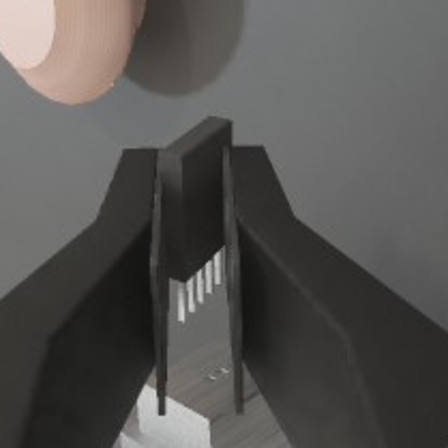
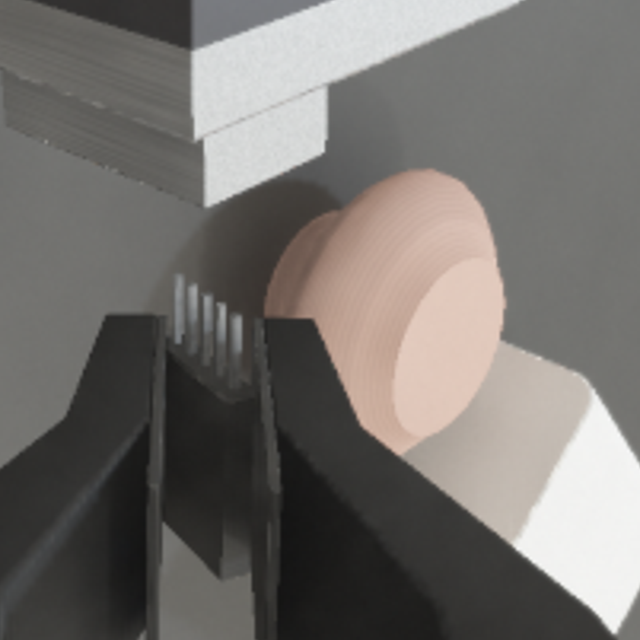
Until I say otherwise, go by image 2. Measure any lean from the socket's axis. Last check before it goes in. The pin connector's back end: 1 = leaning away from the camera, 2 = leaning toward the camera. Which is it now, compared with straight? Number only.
2

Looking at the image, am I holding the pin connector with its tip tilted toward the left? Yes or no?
No

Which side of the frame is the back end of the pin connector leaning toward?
Left

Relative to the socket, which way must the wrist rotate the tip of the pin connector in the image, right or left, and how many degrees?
Left, 2.0 degrees

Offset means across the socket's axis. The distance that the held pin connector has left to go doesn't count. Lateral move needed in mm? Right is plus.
-4 mm

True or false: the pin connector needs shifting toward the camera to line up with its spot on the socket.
False
